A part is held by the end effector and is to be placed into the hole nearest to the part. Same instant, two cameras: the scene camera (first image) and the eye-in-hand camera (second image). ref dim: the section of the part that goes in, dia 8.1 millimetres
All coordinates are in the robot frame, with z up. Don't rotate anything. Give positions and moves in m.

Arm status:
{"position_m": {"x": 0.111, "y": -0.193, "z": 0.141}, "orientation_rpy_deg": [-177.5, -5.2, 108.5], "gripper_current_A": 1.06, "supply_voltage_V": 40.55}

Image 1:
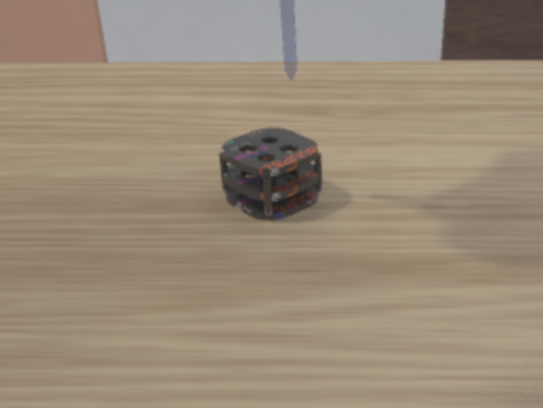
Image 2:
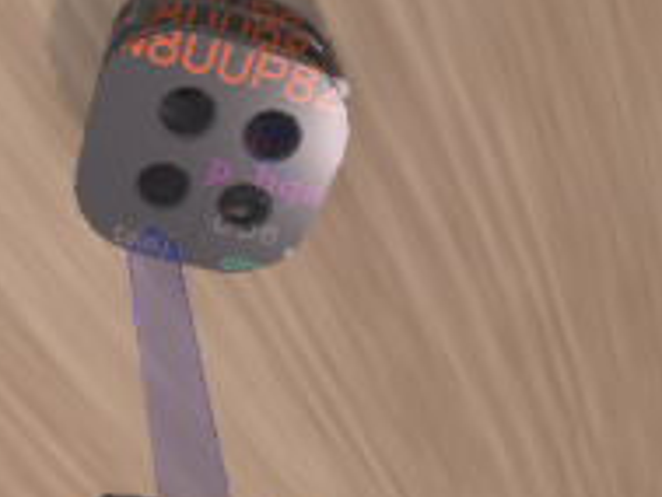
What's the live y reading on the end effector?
-0.193 m

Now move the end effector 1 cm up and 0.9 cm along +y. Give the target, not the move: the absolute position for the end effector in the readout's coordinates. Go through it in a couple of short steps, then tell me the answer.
Now at {"x": 0.111, "y": -0.193, "z": 0.141}
Move by {"x": 0.000, "y": 0.009, "z": 0.010}
x: 0.111 + 0.000 = 0.111
y: -0.193 + 0.009 = -0.184
z: 0.141 + 0.010 = 0.151
=> {"x": 0.111, "y": -0.184, "z": 0.151}
